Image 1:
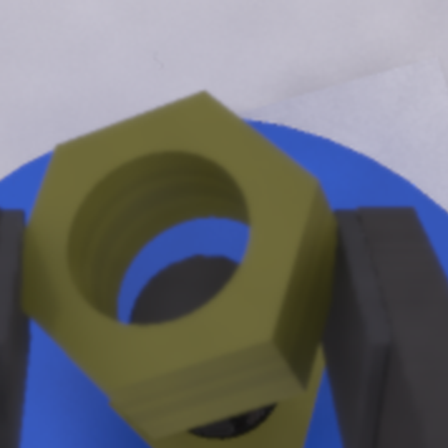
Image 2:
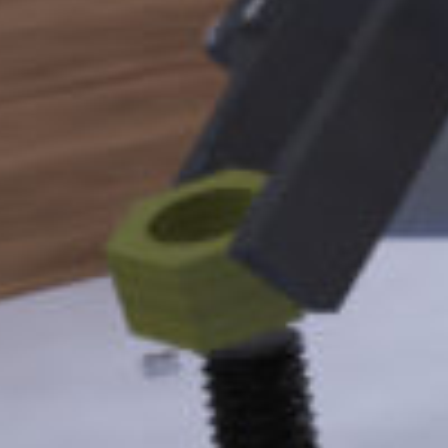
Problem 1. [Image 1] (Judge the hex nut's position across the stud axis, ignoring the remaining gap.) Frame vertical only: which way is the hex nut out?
Toward the top
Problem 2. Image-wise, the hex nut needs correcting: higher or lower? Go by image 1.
Lower
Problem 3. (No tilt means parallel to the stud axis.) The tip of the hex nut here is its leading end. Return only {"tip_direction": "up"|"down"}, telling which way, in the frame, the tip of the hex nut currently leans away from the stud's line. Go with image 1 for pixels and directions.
{"tip_direction": "down"}
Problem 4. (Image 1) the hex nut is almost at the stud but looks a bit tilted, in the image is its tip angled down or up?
its tip is angled down.
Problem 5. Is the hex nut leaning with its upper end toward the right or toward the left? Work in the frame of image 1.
Its upper end is leaning toward the left.
